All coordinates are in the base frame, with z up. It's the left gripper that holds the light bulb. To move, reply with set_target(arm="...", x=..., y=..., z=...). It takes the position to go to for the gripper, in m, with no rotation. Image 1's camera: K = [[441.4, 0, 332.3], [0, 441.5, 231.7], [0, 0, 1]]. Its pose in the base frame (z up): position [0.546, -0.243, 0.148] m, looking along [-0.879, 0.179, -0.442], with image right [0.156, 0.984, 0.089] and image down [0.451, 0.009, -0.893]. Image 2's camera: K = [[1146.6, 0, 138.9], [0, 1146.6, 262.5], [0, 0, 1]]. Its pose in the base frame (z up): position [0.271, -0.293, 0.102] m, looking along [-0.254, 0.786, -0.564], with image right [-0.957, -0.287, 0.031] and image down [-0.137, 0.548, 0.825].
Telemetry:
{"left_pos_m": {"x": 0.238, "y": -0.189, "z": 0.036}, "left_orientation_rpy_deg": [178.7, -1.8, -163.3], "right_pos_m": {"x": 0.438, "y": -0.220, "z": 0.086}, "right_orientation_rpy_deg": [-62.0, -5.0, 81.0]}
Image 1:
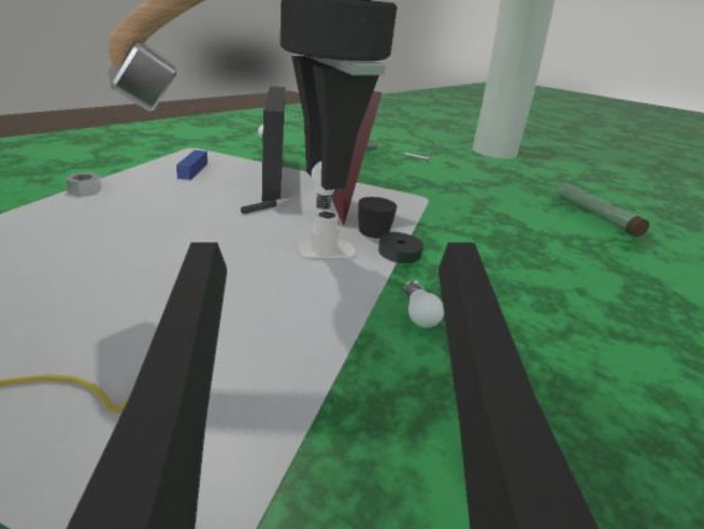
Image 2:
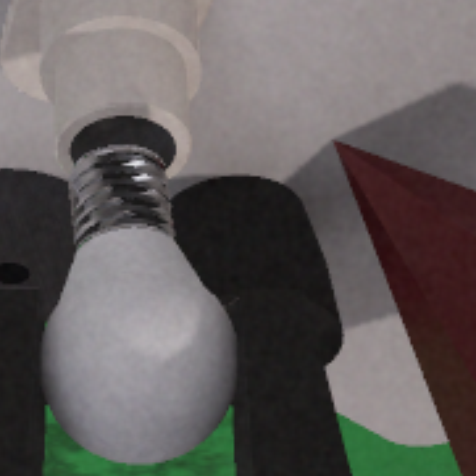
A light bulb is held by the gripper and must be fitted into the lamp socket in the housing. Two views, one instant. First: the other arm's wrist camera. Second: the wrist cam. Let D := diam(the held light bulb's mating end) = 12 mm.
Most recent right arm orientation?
[-62.0, -5.0, 81.0]
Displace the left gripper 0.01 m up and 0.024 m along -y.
set_target(arm="left", x=0.238, y=-0.213, z=0.046)
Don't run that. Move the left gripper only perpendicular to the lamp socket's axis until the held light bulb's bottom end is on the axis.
set_target(arm="left", x=0.236, y=-0.185, z=0.036)
